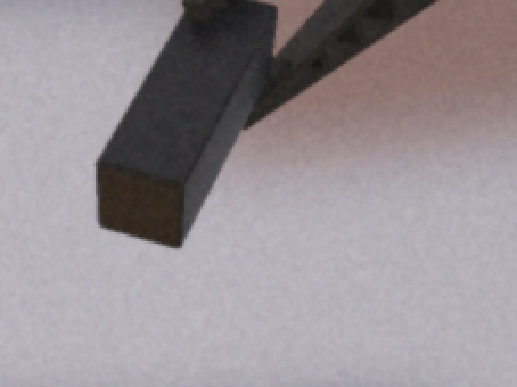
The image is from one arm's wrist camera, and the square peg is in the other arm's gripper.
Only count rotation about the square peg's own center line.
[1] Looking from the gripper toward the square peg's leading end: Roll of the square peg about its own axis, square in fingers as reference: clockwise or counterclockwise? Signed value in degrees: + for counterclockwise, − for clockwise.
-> 22
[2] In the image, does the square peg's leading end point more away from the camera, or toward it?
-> Toward
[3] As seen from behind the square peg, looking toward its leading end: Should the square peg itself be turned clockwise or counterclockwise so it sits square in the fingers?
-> Clockwise
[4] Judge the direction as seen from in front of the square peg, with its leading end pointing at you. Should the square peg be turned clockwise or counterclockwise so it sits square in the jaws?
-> Counterclockwise
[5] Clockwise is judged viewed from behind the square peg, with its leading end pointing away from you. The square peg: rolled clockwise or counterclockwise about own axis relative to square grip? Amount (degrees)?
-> Counterclockwise, 22°
